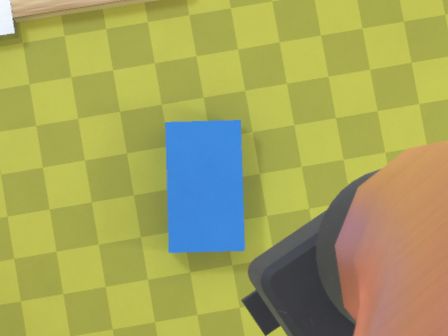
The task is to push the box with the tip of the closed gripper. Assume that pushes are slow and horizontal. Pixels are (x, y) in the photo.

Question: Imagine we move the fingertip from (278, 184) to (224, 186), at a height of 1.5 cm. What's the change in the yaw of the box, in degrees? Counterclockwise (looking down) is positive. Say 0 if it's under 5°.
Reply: 0
